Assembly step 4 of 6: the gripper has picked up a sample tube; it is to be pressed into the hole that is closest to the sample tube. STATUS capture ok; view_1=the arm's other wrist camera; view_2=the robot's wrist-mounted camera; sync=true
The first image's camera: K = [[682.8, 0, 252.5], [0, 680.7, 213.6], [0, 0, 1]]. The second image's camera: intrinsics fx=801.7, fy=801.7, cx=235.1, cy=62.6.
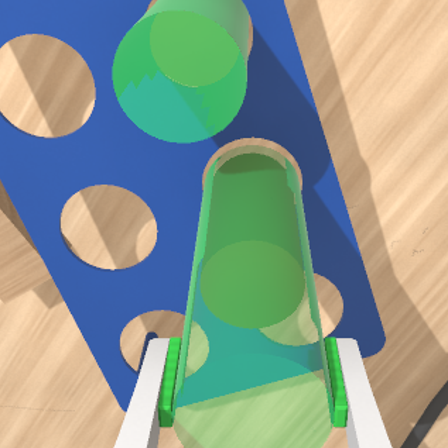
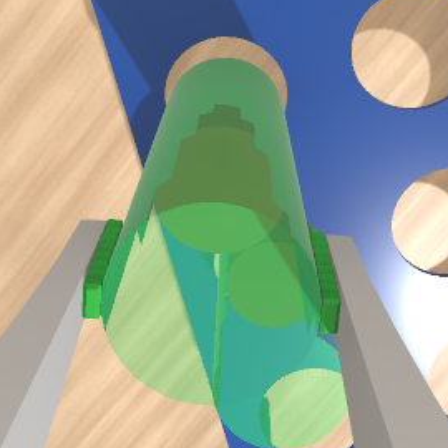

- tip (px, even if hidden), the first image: x=252, y=188
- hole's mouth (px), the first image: x=252, y=185
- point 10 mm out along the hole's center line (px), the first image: x=252, y=199
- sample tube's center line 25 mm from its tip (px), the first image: x=252, y=230
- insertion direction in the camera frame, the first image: [0.00, -0.42, 0.91]
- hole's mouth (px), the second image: x=226, y=97
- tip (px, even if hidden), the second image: x=225, y=113
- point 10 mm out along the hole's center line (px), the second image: x=225, y=109
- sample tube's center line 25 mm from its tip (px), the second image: x=222, y=146
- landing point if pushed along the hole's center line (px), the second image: x=225, y=105
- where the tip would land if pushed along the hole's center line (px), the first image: x=252, y=179
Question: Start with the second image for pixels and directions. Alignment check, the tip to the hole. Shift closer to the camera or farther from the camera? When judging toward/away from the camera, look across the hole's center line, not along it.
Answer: closer
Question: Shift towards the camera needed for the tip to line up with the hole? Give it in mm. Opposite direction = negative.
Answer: +2
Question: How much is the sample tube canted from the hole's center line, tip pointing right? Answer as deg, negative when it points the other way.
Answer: 0
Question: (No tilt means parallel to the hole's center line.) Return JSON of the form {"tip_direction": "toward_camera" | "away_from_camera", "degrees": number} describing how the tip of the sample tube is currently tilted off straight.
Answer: {"tip_direction": "away_from_camera", "degrees": 3}
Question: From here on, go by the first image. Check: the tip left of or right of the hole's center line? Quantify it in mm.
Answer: 0 mm
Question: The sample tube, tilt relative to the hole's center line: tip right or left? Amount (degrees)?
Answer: 0 degrees
